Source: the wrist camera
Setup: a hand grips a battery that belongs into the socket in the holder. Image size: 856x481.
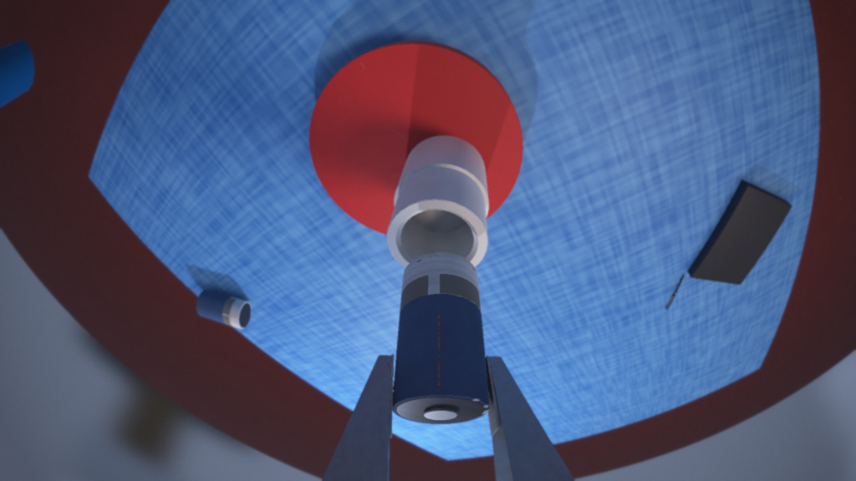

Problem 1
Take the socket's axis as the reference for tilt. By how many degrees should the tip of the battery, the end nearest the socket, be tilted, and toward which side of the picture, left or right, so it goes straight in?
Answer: 4° to the right

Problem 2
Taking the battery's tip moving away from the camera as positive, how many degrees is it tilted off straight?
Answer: -4°

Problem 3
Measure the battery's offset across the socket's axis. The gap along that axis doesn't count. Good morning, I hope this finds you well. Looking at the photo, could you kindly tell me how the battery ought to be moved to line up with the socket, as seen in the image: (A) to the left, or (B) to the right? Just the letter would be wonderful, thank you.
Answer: A

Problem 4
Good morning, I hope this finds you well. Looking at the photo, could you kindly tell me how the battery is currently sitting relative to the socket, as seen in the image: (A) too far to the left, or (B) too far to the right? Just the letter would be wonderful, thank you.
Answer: B

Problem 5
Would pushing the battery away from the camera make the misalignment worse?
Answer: Yes
